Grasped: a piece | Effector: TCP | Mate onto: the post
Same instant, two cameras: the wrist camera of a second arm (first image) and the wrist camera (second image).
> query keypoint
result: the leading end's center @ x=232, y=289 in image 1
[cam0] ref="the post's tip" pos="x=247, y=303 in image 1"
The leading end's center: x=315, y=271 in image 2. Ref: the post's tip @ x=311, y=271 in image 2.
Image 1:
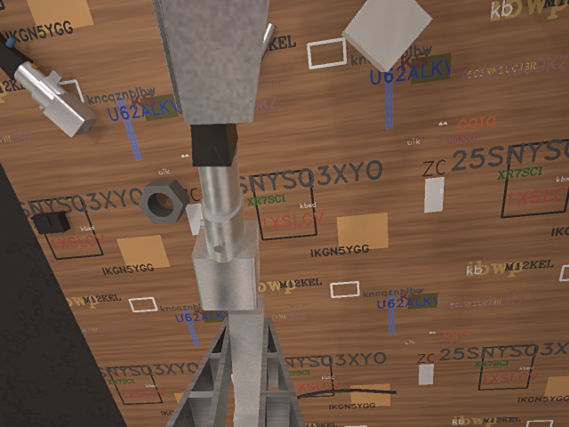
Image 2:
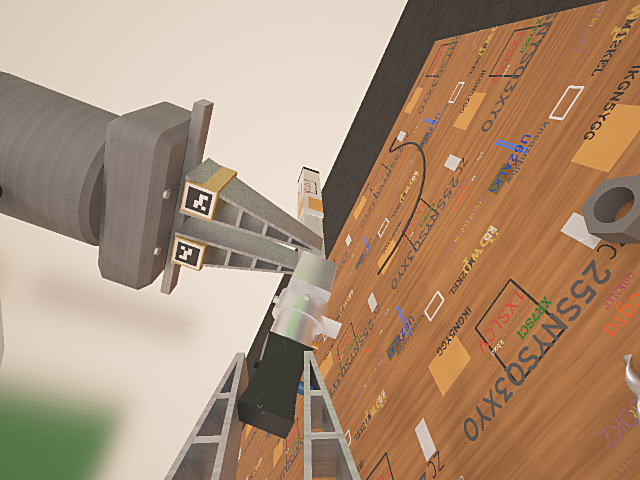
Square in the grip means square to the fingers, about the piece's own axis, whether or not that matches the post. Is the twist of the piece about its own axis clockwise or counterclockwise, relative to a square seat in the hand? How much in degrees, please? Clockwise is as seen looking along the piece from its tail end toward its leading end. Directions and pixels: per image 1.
clockwise, 19.5°
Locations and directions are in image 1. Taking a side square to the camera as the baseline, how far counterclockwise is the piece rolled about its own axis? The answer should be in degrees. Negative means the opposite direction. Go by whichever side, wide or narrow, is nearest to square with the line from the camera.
-10.8
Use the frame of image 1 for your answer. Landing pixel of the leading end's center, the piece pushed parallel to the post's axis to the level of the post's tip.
x=233, y=303
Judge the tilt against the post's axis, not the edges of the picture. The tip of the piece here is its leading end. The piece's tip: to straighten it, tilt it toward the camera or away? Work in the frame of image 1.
Toward, by 13.1°.
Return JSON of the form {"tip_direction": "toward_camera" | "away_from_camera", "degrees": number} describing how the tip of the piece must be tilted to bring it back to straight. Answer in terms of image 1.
{"tip_direction": "toward_camera", "degrees": 13.1}
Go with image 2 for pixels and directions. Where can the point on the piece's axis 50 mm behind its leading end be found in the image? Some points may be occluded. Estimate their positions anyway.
x=290, y=340
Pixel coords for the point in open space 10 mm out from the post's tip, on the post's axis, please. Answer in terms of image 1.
x=246, y=280
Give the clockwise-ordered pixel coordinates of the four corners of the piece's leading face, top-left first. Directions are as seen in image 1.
x=210, y=270, x=260, y=270, x=257, y=310, x=201, y=311
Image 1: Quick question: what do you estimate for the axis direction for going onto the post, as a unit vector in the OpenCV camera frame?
[-0.01, 0.92, 0.38]
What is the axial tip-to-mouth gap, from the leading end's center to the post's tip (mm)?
6.3 mm
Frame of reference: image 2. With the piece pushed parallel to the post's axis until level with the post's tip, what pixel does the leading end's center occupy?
x=314, y=264
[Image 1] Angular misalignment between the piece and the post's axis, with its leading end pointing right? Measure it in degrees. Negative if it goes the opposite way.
1.5
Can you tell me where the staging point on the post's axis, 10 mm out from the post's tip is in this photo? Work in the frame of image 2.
x=312, y=283
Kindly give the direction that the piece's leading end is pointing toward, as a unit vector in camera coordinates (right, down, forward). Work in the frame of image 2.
[0.18, -0.46, 0.87]
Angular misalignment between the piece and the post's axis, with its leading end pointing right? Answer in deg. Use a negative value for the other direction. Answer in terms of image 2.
12.4
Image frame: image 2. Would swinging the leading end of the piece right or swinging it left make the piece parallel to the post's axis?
left
